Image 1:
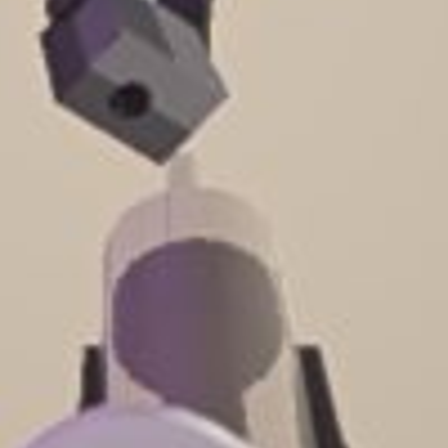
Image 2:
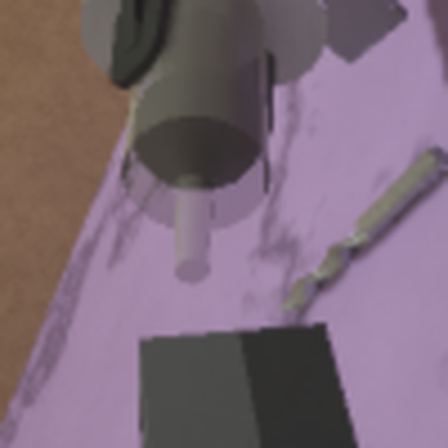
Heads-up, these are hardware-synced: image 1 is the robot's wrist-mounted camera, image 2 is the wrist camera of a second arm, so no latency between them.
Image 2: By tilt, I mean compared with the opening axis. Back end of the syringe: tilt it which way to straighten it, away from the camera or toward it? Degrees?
Toward the camera, 8°

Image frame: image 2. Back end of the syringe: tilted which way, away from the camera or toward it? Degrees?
Away from the camera, 8°

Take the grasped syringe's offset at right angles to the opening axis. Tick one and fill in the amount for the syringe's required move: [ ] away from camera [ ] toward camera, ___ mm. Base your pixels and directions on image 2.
Away from camera, 2.7 mm

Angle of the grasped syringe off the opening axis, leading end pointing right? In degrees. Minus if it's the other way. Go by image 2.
-8

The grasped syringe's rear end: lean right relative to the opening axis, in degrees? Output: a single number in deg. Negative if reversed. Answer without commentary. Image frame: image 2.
8
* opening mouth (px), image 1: (130, 100)
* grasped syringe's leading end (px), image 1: (183, 164)
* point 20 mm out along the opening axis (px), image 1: (157, 175)
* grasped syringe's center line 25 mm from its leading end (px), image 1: (192, 277)
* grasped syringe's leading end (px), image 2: (191, 271)
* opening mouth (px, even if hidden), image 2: (242, 374)
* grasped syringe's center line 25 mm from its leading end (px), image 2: (196, 161)
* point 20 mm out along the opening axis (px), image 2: (220, 257)
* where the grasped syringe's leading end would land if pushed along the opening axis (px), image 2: (206, 368)
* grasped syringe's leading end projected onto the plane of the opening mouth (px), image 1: (160, 106)

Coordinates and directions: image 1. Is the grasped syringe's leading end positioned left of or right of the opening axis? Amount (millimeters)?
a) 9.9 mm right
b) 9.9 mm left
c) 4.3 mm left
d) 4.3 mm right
d
